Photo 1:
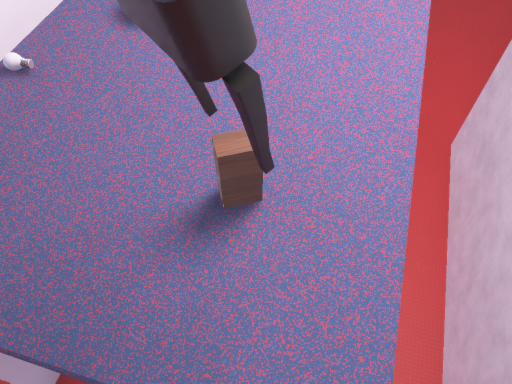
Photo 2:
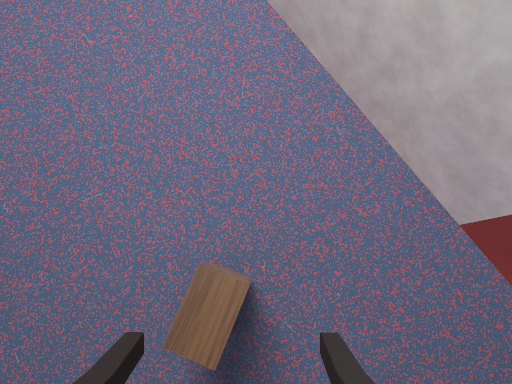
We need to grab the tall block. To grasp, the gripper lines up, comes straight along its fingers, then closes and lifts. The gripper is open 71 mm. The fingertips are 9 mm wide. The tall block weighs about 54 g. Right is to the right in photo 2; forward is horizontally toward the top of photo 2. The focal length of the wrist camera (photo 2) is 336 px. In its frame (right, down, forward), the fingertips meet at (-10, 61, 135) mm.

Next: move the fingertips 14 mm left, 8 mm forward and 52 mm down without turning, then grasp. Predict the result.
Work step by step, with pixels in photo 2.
Open fingertips: (149, 307) and (276, 308)
Their height above the table: 52 mm
Way in: clear.
The fingers overlap it by 32 mm from their tips.
Width at the pads: 34 mm
Once gripped, the pads press on it head-on.
Weight: about 54 g
Center of mass: (216, 305)
The pads can hold that.
Answer: It's held firmly, and lifts cleanly.

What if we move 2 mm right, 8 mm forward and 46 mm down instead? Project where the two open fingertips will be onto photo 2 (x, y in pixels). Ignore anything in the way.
(176, 307) and (307, 307)

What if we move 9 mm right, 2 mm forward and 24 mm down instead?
(179, 326) and (329, 326)

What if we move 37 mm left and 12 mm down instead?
(68, 337) and (230, 337)

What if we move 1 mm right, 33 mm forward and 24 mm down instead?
(167, 261) and (311, 261)
